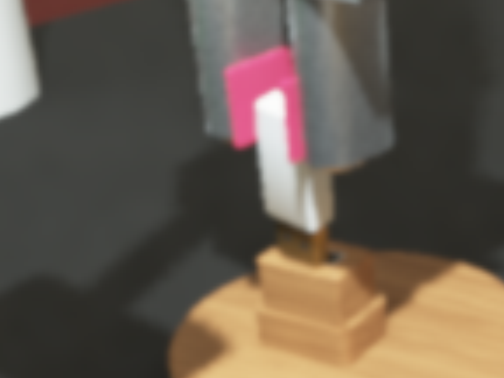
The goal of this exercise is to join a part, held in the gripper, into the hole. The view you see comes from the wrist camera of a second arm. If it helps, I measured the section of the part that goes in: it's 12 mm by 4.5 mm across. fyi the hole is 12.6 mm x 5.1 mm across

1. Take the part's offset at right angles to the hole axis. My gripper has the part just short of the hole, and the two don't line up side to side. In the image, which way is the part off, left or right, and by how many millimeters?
Left, 2.6 mm

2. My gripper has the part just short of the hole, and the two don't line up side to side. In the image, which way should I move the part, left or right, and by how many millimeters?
Right, 2.6 mm

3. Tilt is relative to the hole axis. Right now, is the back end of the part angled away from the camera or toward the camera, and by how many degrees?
Toward the camera, 10 degrees

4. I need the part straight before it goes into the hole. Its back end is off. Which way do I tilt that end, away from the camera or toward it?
Away from the camera.
